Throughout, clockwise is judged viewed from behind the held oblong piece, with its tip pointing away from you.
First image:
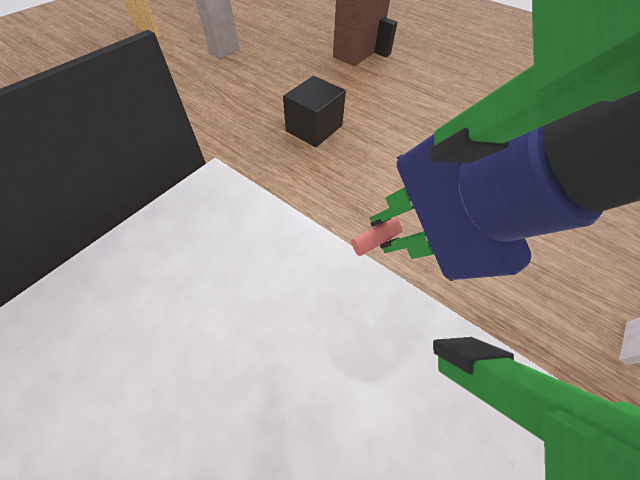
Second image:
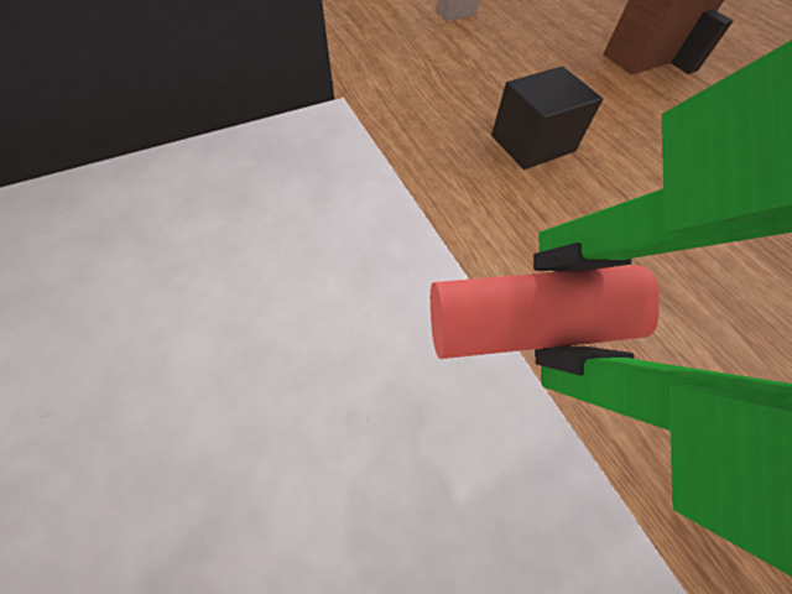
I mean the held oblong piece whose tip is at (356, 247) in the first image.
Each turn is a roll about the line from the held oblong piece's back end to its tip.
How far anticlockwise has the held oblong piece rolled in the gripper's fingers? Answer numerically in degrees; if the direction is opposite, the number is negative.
+9
